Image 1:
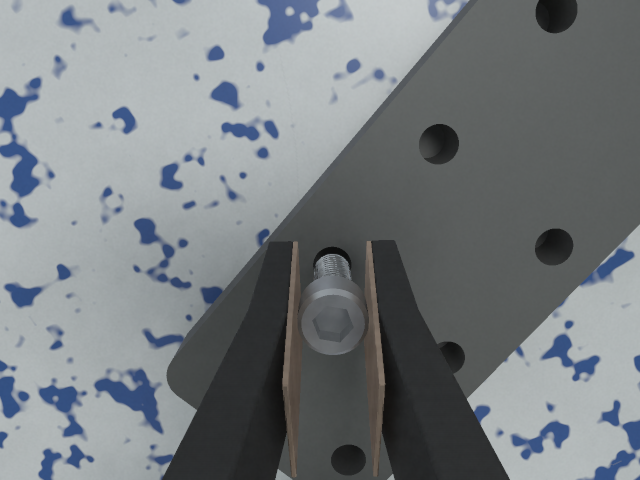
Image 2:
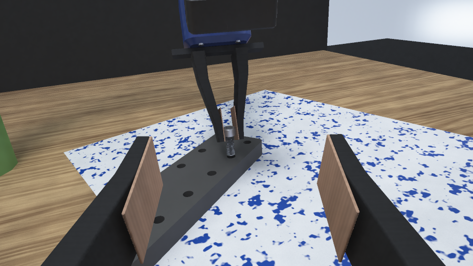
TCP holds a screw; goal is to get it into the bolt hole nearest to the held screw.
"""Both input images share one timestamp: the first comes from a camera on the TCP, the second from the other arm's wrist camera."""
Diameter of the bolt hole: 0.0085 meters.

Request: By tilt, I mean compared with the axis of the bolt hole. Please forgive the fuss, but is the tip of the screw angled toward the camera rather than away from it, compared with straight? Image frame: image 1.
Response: Yes
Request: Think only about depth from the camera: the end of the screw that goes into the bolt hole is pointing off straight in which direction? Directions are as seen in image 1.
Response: Toward the camera
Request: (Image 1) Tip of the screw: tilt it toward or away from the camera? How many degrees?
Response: Away, 2°
